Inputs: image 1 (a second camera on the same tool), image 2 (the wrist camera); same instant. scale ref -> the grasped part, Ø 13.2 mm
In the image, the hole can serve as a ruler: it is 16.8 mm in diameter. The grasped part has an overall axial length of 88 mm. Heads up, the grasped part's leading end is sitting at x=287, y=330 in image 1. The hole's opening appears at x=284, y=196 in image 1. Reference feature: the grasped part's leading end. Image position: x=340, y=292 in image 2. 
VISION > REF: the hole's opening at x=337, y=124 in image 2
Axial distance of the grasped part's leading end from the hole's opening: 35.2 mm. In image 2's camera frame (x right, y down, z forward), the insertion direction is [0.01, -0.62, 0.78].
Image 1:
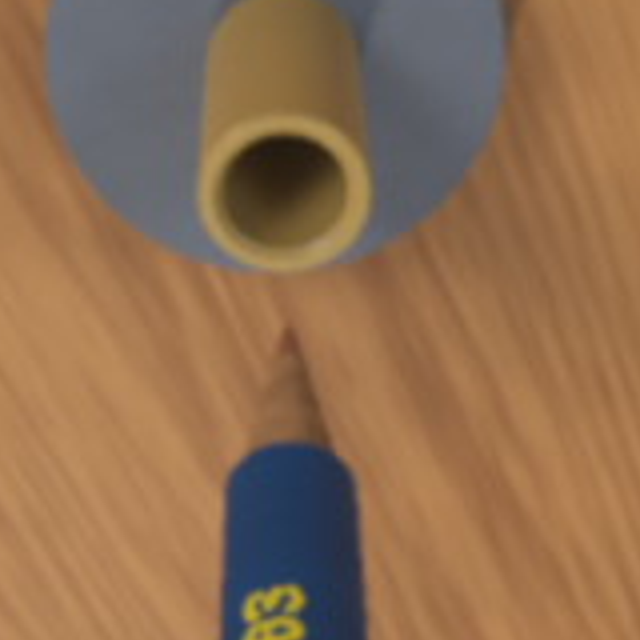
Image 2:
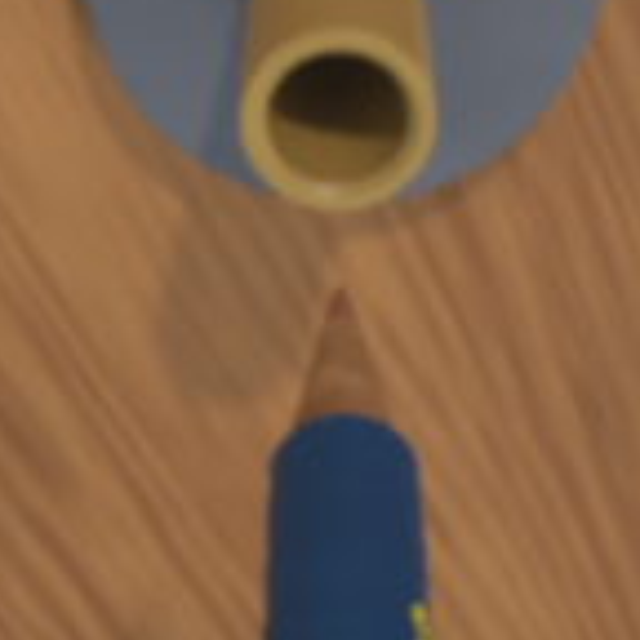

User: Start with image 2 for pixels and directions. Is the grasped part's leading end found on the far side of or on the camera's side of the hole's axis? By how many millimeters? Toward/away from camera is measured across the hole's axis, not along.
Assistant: Far side, 1.3 mm
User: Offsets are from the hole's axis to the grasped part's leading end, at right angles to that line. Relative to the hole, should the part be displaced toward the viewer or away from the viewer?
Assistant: Toward the viewer
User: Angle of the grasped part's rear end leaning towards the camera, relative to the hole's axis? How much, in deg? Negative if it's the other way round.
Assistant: 0
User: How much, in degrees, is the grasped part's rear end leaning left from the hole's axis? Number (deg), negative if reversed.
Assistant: 0
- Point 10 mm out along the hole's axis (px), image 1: x=285, y=233
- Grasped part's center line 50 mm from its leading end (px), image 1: x=293, y=626
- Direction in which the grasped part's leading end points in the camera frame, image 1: [0.01, -0.62, 0.79]
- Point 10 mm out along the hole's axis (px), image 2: x=338, y=164
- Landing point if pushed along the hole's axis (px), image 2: x=337, y=134
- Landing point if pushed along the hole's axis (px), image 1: x=285, y=187
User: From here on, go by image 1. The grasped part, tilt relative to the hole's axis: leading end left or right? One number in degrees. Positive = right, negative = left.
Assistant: 0
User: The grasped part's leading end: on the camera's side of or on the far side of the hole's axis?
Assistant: Camera's side
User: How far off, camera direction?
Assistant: 1.3 mm too close to the camera.
